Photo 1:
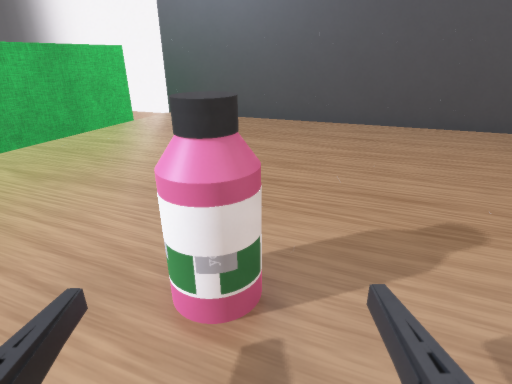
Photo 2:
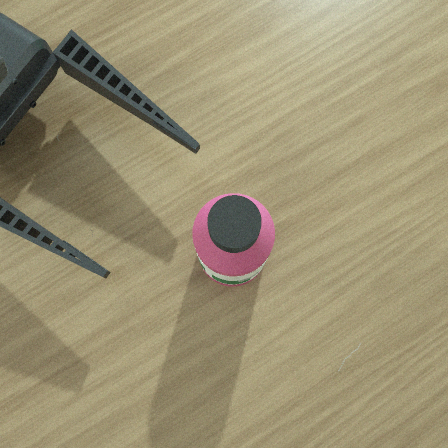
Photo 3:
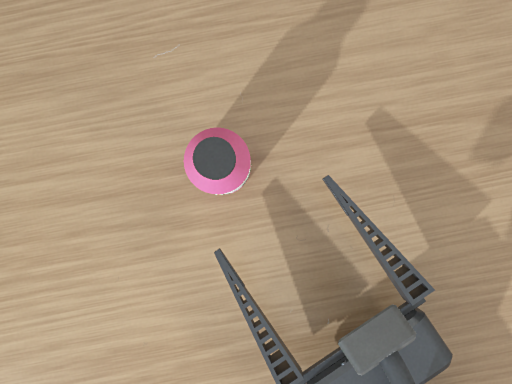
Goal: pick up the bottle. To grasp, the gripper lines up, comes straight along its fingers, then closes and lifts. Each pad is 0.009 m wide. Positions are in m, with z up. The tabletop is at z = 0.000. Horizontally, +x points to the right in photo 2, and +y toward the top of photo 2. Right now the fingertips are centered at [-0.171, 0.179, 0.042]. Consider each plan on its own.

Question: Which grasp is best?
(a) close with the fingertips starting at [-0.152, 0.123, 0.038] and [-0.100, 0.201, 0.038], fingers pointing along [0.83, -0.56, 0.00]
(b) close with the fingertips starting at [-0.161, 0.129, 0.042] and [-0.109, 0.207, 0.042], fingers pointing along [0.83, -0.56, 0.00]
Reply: (a)

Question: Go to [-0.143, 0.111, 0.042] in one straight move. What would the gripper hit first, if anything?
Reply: The bottle

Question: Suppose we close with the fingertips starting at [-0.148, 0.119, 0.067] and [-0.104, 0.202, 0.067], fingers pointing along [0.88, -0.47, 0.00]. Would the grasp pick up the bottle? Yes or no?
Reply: Yes

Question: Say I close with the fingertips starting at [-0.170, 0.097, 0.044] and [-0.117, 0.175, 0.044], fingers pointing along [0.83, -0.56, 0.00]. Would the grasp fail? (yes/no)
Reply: yes

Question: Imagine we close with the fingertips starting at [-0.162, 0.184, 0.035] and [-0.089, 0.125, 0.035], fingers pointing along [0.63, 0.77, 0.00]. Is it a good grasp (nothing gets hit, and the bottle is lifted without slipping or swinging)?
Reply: Yes

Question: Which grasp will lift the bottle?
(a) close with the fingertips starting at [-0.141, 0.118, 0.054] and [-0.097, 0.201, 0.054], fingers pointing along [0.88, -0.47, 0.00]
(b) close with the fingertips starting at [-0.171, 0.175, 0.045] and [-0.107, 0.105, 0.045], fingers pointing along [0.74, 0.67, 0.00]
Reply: (a)

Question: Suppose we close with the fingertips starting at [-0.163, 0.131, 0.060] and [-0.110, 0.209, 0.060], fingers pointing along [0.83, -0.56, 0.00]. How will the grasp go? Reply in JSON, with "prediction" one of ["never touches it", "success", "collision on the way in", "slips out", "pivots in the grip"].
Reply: {"prediction": "slips out"}

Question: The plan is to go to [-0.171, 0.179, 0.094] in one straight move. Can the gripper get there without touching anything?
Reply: Yes

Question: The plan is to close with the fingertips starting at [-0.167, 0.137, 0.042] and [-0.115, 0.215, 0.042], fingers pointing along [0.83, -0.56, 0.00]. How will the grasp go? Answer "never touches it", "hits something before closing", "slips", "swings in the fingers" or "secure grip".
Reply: never touches it
